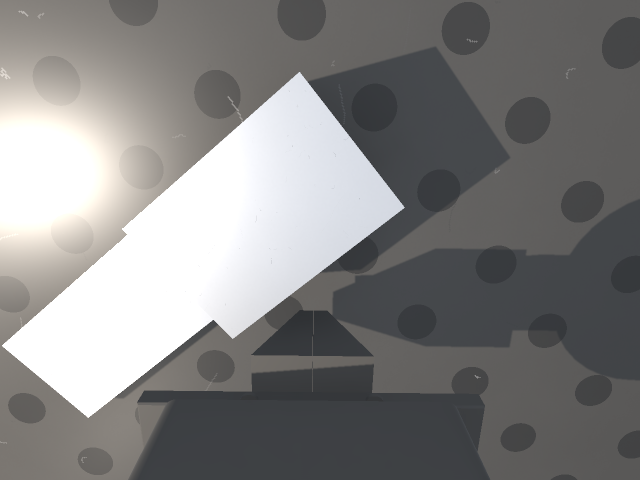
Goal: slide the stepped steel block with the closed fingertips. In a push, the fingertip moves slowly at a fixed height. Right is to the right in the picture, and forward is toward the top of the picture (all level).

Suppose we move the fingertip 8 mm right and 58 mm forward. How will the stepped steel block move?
It slides, and turns counterclockwise by about 20° (seen from above).

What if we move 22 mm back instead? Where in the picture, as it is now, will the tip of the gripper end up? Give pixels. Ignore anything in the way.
[313, 367]

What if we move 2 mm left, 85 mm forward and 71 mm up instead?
[296, 118]

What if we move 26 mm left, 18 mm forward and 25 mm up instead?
[238, 311]
